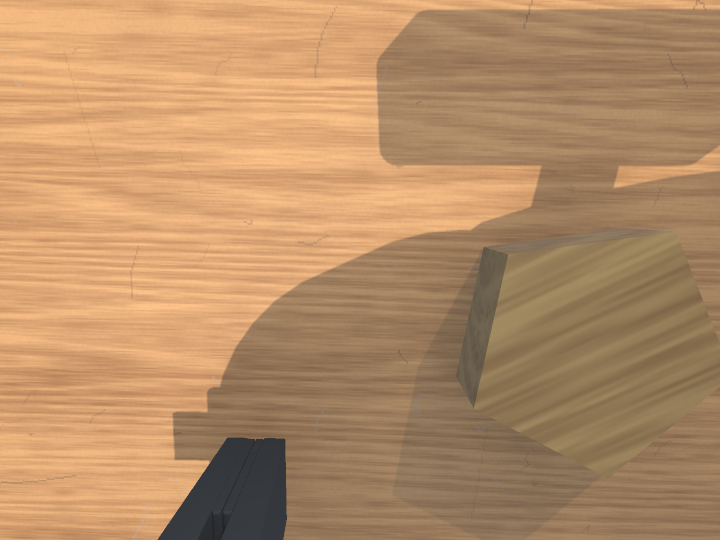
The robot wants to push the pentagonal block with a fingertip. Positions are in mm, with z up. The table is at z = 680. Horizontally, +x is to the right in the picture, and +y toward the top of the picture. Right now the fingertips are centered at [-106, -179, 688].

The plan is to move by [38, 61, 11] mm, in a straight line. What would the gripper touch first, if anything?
Nothing

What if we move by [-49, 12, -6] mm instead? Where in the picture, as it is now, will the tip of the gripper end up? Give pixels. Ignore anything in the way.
[76, 423]

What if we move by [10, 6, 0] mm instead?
[296, 456]

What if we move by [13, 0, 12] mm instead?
[301, 512]
